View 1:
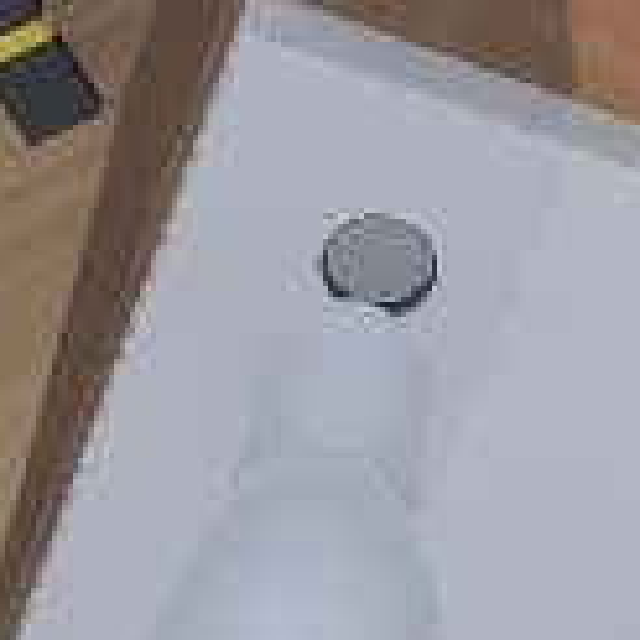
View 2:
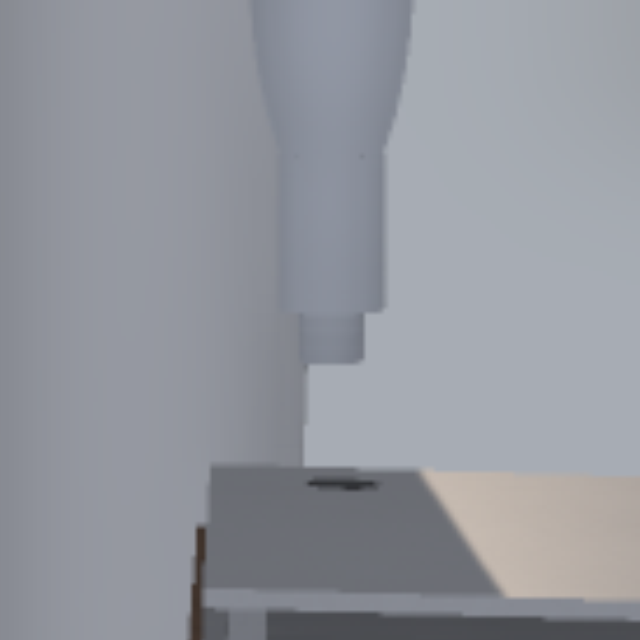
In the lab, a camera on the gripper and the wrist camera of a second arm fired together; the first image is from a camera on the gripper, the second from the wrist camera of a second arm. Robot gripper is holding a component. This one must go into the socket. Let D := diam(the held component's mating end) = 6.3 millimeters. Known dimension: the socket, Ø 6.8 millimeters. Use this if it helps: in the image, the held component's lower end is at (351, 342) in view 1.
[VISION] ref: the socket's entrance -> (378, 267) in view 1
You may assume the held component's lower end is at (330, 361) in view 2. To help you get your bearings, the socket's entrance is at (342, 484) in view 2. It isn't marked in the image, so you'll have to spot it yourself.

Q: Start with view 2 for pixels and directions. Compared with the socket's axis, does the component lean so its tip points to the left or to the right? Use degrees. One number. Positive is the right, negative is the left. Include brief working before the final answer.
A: Tip at (330, 361)
30 mm back along its center line: (331, 35)
If it were straight, that would be at (342, 35)
The difference has a component of 10.9 px to the left
At about 10.71 px/mm, that's 10.9 / 10.71 = 1.0 mm
Its rear end leans asin(1.0 / 30) = 2° that way, so its tip points to the right
=> 2
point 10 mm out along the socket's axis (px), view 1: (371, 349)
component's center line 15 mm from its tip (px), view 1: (327, 483)
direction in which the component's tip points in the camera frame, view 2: [0.00, 0.95, 0.30]
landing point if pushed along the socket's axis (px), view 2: (326, 482)
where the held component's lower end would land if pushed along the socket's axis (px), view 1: (360, 247)
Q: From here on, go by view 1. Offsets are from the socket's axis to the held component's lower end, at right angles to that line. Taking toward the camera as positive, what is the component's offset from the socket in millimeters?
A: 1.3 mm
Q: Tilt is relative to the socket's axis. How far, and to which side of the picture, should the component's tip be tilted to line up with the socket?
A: 2° to the left
